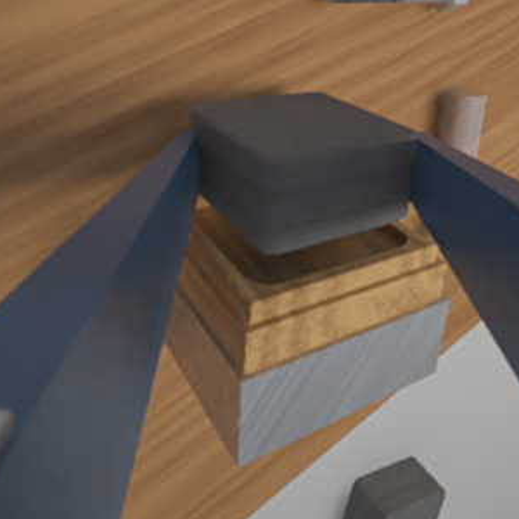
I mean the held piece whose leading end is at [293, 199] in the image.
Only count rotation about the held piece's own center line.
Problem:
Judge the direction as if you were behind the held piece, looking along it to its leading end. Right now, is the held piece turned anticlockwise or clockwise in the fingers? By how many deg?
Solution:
30.0 deg anticlockwise
